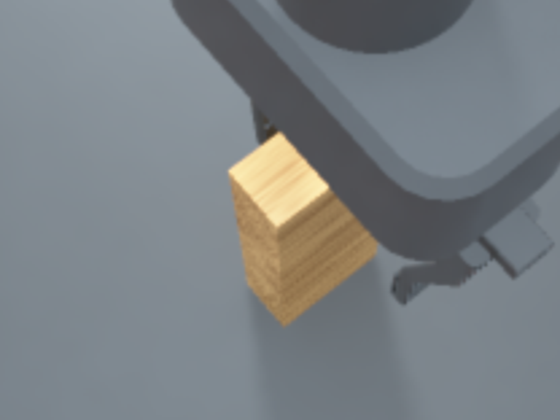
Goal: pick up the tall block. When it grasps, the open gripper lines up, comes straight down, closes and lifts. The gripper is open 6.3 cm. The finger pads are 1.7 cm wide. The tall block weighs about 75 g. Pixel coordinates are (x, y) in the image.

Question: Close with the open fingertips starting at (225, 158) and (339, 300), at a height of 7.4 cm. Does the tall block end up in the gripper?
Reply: Yes
